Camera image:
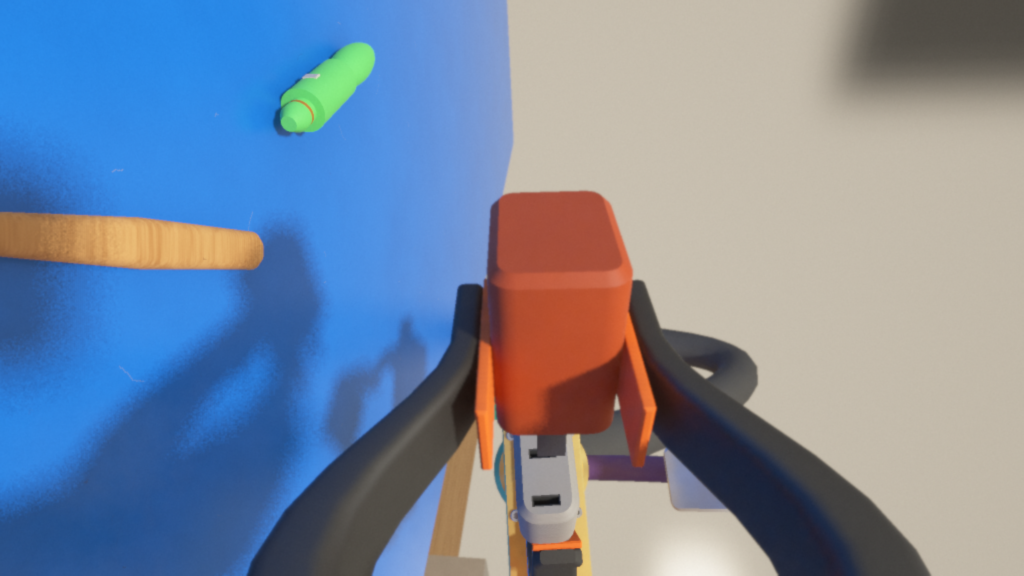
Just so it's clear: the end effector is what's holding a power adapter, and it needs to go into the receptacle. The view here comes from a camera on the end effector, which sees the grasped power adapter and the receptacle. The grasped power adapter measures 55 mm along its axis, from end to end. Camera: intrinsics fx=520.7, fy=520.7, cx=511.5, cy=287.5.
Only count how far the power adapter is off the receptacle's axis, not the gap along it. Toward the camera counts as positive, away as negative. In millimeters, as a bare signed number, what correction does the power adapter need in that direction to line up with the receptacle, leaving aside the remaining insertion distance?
2.2
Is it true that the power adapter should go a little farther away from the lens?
No
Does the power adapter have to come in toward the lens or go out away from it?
in
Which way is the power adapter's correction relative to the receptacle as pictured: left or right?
Left
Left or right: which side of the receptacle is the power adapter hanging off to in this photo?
right
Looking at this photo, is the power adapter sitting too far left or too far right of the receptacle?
It's sitting too far right.
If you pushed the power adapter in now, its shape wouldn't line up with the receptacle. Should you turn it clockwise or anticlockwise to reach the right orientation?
Turn it anticlockwise.
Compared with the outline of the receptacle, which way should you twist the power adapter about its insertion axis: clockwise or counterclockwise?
Twist it counterclockwise.
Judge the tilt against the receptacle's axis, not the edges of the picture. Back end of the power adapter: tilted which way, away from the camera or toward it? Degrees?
Away from the camera, 15°
